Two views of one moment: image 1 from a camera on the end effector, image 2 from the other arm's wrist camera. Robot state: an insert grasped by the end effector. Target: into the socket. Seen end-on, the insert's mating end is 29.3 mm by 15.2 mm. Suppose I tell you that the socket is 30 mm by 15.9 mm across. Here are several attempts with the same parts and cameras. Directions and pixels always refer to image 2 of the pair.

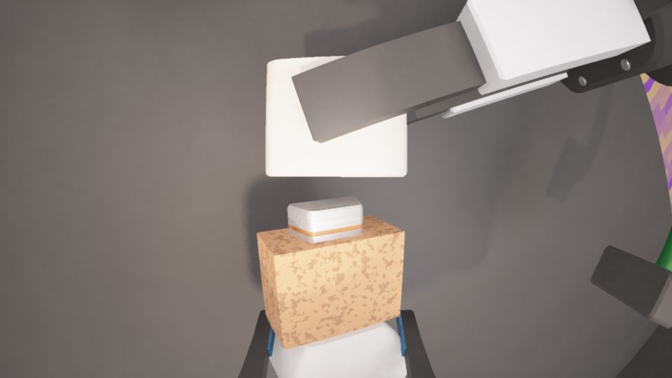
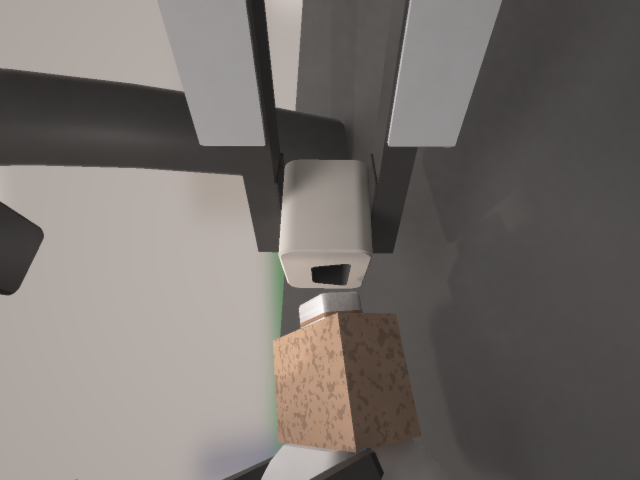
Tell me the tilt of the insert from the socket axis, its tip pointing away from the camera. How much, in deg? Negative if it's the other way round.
0.2
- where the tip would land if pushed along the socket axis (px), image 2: [325, 275]
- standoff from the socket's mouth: 10.9 mm

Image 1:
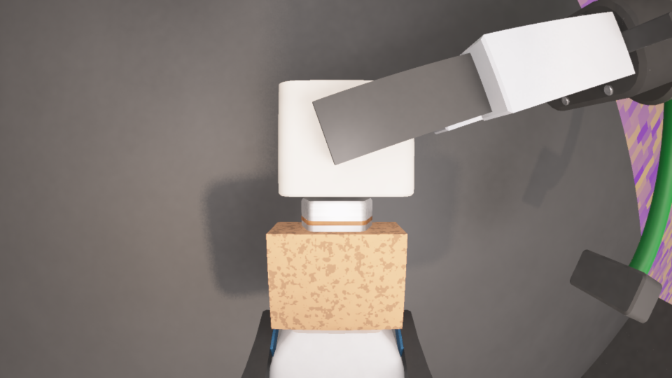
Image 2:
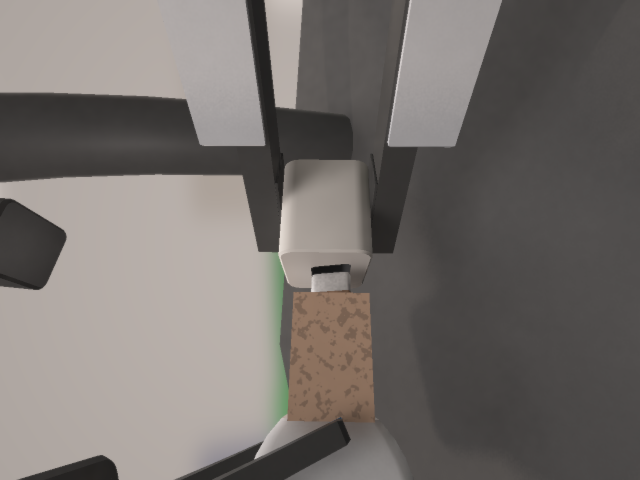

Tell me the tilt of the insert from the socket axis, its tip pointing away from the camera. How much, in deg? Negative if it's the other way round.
0.0
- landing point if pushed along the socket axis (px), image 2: [330, 275]
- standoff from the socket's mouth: 2.9 mm
